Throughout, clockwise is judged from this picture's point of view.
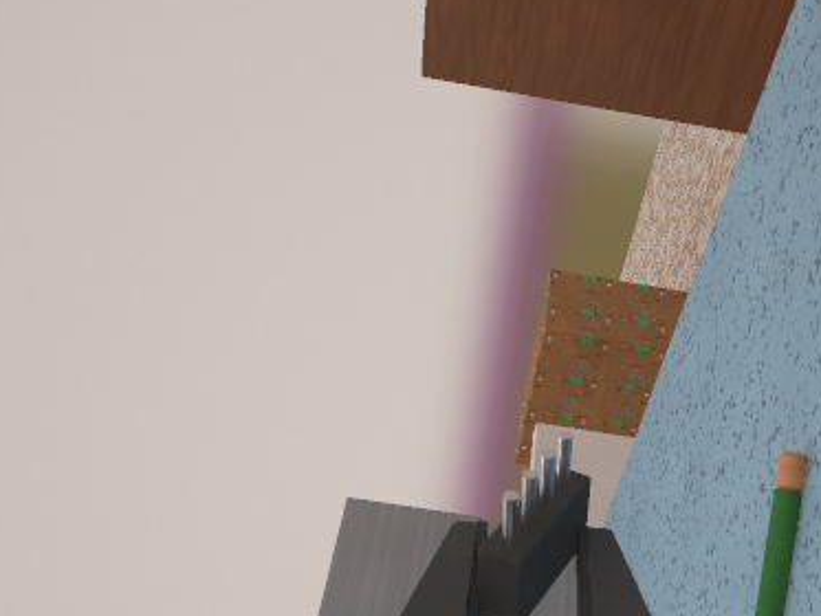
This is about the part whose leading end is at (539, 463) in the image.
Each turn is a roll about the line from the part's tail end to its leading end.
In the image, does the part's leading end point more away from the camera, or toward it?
Toward
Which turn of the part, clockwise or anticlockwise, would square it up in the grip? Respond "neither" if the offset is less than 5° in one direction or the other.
Anticlockwise
